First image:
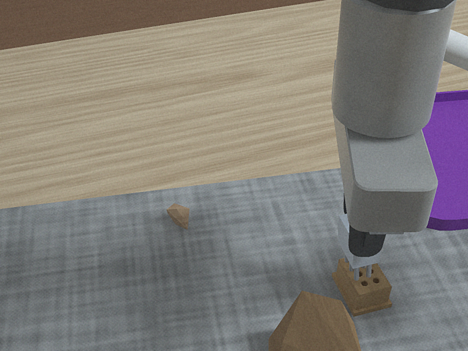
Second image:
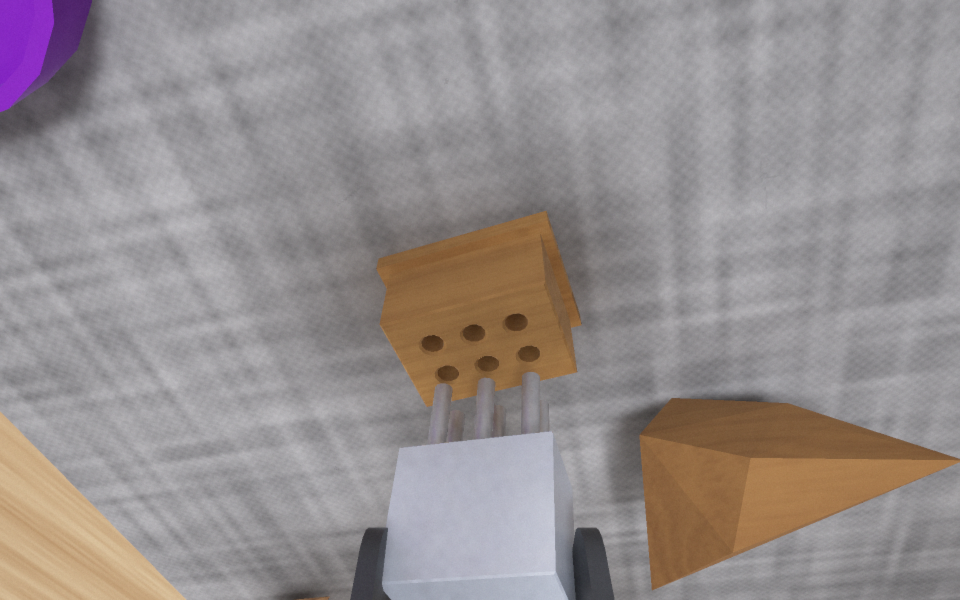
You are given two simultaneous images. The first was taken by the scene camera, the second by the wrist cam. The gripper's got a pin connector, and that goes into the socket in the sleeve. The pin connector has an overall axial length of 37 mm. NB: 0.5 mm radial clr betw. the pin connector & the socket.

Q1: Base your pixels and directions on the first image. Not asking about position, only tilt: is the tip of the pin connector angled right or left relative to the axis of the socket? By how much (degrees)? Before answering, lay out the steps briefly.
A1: Tip at (357, 268)
10 mm back along its center line: (358, 257)
If it were straight, that would be at (359, 257)
The difference has a component of 1.8 px left
At about 1.65 px/mm, that's 1.8 / 1.65 = 1.1 mm
Its tail end leans asin(1.1 / 10) = 6° that way, so its tip points right
=> Right, 6°

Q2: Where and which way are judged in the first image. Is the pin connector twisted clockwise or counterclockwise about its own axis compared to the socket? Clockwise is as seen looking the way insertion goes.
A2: Clockwise

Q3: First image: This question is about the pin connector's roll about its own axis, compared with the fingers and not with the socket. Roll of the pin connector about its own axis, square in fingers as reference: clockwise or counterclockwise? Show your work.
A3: Across its tip, its midline runs from (349, 270) to (365, 266)
Square in the fingers, that would run from (349, 268) to (365, 267)
So it's rolled about 15° counterclockwise
=> Counterclockwise

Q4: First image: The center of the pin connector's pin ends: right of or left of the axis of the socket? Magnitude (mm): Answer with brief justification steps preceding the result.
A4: Tip at (357, 268), socket at (364, 272)
Gap along the axis ≈ 6.2 mm
Pushed straight in, it lands at (356, 274)
Its miss has a component of 7.9 px left
Scale that way ≈ 1.6 px/mm
Offset = 7.9 / 1.6 = 4.9 mm
=> Left, 4.9 mm

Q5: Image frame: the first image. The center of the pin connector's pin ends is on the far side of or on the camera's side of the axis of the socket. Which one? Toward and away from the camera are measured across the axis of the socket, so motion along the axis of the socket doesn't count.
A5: Camera's side

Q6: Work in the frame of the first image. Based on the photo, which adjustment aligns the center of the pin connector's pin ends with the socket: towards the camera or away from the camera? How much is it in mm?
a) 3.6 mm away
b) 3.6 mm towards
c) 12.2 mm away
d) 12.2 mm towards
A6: a

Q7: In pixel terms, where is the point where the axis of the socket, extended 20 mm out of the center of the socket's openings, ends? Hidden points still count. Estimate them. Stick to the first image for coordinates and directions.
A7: (369, 251)

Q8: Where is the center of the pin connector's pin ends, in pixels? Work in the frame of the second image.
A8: (492, 397)

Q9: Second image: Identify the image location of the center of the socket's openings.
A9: (481, 350)

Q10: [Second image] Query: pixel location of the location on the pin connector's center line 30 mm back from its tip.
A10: (482, 557)

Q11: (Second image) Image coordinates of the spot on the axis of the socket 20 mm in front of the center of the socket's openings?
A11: (479, 435)

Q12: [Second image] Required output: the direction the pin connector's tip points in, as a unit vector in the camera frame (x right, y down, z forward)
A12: [0.06, -0.69, 0.72]

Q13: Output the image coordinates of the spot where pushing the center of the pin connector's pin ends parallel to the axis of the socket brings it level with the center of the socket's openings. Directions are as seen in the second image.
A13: (492, 372)
